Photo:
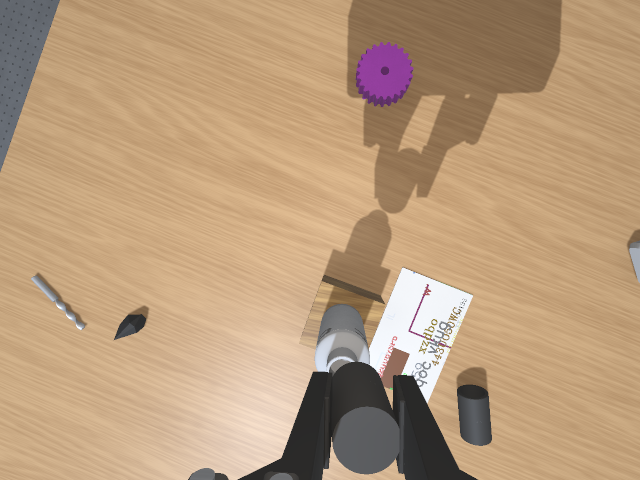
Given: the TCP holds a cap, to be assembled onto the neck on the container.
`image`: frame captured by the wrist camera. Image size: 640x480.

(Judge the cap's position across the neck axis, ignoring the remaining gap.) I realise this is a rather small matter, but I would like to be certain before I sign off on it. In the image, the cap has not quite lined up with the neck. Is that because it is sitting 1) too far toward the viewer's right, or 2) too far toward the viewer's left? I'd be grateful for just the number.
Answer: 1

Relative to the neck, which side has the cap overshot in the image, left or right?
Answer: Right

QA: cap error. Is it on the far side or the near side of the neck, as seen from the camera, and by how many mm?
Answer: Near side, 1.8 mm

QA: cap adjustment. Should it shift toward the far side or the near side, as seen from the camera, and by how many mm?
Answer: Far side, 1.8 mm

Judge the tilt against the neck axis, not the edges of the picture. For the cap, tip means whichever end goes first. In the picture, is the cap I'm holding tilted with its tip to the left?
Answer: Yes

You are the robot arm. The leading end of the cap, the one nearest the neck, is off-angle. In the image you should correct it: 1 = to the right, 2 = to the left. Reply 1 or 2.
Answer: 1
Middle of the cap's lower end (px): (356, 387)
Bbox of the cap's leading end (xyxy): [330, 361, 382, 412]
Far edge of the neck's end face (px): (343, 388)
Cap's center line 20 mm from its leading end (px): (362, 417)
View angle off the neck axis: 25 degrees
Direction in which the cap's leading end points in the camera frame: [-0.02, -0.03, 1.00]
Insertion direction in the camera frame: [0.04, -0.04, 1.00]
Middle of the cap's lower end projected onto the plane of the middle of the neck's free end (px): (354, 367)
